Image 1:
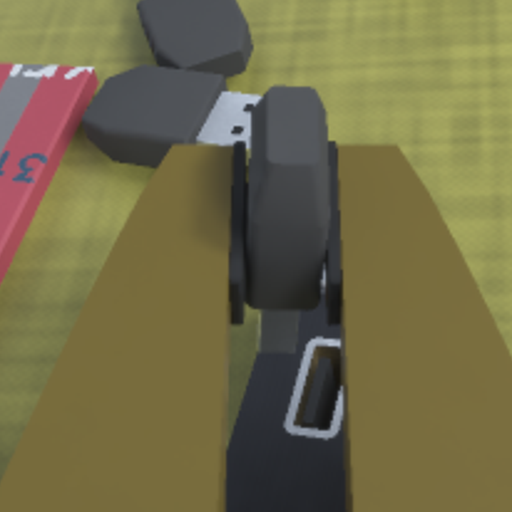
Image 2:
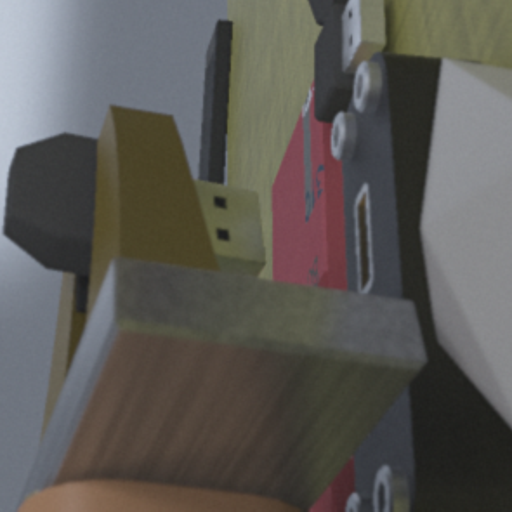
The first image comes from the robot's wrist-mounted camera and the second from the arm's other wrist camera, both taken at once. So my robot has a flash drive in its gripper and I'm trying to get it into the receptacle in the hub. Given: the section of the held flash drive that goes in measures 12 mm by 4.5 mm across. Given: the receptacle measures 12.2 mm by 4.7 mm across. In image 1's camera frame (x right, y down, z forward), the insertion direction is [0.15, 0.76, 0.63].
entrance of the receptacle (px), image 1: (322, 386)
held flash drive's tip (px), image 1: (276, 310)
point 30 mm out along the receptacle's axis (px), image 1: (285, 227)
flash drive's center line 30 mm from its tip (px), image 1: (291, 144)
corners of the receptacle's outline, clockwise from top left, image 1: (315, 344), (350, 348), (329, 431), (292, 426)
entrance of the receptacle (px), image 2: (363, 241)
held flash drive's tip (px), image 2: (256, 236)
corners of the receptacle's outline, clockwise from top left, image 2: (366, 190), (370, 279), (361, 293), (357, 205)
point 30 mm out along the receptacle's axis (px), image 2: (131, 218)
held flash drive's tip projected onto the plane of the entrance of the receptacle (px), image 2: (355, 246)
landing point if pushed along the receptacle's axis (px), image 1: (293, 375)

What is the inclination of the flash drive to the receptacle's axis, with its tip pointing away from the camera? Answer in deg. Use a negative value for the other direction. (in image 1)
5.7

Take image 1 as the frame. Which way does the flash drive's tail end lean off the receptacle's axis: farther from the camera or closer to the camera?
closer

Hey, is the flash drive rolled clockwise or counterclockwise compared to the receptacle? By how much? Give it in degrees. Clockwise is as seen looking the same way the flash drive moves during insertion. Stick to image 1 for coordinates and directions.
counterclockwise, 14.1°

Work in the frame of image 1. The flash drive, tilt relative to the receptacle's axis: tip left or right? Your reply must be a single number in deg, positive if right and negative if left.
-11.1

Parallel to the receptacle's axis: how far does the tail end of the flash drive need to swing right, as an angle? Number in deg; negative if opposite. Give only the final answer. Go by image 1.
-11.1

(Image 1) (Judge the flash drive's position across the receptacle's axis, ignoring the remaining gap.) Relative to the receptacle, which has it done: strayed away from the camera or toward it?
away

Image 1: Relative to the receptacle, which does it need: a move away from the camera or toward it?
toward

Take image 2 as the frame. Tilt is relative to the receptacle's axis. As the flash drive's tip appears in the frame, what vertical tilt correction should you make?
Tip tilted up

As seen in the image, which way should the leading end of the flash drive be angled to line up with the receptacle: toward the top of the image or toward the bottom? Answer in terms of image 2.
top
